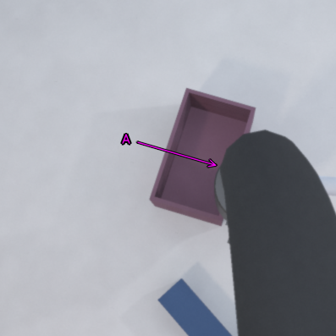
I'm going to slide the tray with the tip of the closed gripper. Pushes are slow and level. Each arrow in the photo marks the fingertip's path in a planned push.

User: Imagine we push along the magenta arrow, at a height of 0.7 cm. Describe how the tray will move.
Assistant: It slides along with almost no turn.

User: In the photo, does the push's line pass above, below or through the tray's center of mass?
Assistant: Through it

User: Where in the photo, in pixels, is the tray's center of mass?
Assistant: (204, 159)

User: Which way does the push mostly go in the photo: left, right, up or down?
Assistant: right
